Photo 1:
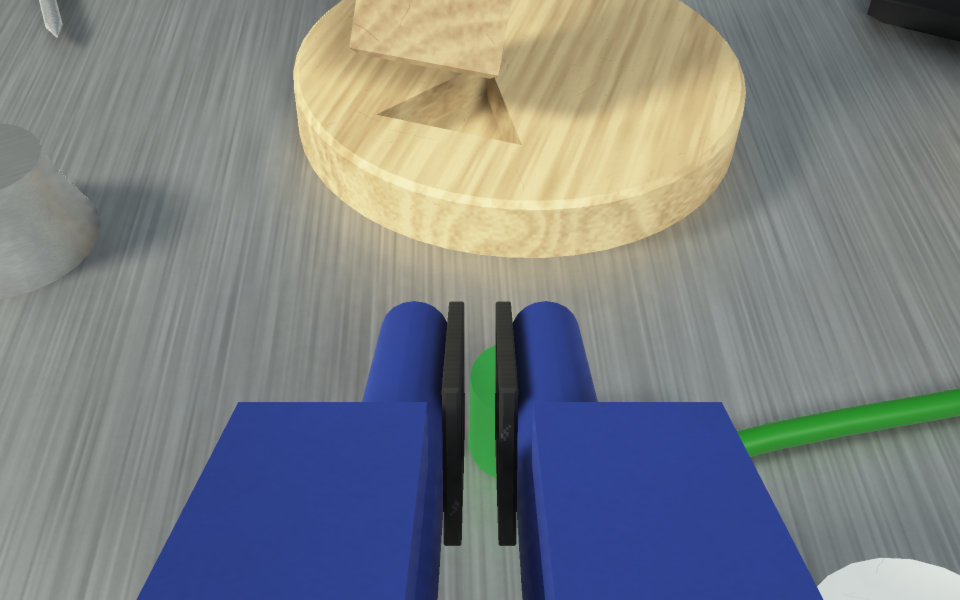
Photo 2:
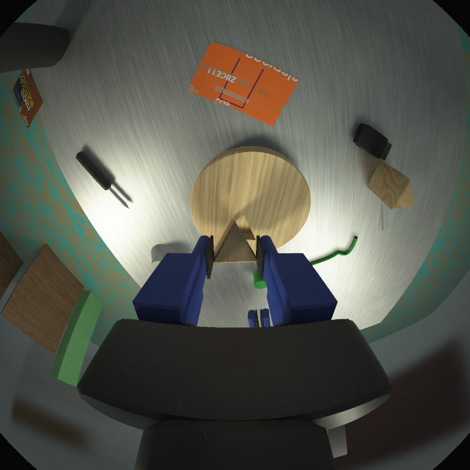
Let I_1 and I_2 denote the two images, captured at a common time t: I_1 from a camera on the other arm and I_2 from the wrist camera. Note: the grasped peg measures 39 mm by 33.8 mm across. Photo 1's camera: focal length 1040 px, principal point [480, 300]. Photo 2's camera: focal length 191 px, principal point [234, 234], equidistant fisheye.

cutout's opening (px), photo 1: [462, 105]
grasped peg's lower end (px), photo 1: [430, 65]
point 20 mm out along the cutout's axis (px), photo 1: [462, 40]
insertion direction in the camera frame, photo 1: [-0.02, 0.71, 0.71]
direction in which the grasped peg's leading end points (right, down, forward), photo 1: [-0.17, 0.95, 0.26]
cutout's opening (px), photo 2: [240, 230]
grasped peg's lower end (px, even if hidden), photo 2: [232, 238]
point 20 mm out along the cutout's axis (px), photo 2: [240, 242]
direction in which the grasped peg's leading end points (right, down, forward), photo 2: [-0.05, -0.15, 0.99]
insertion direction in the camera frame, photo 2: [0.00, -0.63, 0.78]
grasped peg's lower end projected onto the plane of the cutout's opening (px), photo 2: [232, 231]
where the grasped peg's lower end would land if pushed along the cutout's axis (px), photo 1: [431, 103]
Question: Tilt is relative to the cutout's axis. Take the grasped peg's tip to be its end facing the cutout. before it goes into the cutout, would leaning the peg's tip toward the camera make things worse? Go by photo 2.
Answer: no
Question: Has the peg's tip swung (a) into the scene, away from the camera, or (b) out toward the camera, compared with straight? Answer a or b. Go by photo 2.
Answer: a
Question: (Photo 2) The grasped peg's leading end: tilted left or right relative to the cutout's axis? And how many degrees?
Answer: left, 3.5°
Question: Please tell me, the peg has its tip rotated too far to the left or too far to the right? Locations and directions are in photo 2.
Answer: Too far to the left.
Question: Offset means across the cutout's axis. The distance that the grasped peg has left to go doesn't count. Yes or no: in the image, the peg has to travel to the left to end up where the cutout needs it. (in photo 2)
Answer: No
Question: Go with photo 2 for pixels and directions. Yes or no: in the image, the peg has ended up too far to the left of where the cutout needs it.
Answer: Yes
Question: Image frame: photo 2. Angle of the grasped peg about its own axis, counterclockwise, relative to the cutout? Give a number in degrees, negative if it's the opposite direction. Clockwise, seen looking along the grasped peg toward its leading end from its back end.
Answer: 6.6
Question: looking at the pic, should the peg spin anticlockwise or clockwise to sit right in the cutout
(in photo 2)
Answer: clockwise
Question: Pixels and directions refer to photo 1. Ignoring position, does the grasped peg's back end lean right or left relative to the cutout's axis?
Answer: right
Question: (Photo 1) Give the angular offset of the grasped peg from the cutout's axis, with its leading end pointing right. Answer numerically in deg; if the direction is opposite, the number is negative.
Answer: -9.4
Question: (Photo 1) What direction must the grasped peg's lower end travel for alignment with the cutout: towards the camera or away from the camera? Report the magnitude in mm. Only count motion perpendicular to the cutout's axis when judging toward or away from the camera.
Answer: towards, 1.0 mm
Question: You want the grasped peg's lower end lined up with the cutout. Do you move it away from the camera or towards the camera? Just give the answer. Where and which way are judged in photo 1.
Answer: towards
